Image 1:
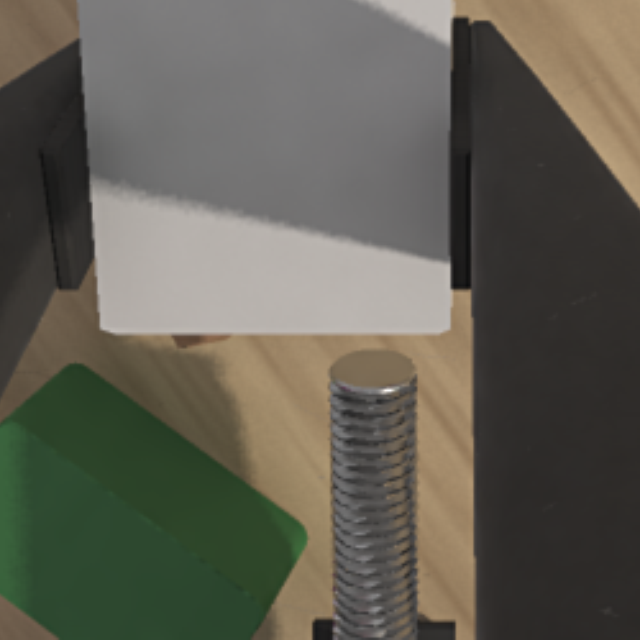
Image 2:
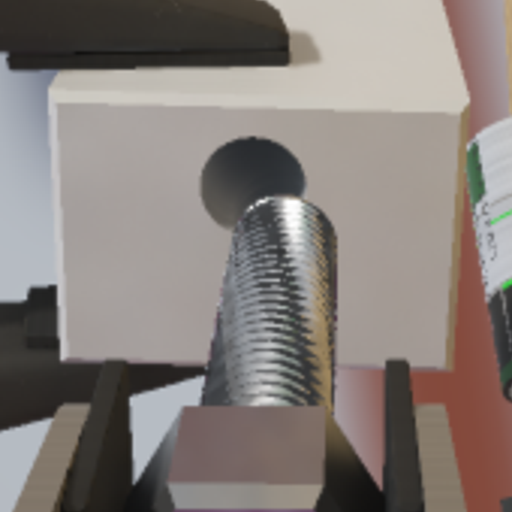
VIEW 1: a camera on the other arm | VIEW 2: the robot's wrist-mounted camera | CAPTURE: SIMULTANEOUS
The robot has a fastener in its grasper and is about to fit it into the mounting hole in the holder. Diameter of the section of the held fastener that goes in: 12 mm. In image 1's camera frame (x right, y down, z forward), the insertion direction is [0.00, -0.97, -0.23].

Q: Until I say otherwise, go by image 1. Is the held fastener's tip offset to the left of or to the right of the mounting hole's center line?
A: right

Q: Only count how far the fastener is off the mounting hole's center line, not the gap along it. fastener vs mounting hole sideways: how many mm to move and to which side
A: 1 mm, left

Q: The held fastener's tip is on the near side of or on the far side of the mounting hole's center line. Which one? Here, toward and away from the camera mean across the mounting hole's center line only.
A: far side
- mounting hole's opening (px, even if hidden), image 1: (360, 246)
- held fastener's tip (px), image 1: (373, 367)
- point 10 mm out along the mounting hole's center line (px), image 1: (361, 320)
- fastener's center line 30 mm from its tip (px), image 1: (375, 568)
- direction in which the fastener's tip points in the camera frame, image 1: [0.01, -0.98, -0.22]
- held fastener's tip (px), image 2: (284, 242)
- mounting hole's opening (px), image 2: (253, 187)
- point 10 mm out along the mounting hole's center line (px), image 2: (248, 218)
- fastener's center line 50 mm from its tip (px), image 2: (258, 498)
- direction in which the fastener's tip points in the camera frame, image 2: [0.01, -0.37, 0.93]
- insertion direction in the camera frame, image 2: [0.00, -0.37, 0.93]
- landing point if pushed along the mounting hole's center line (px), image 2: (289, 180)
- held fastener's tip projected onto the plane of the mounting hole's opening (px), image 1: (370, 233)
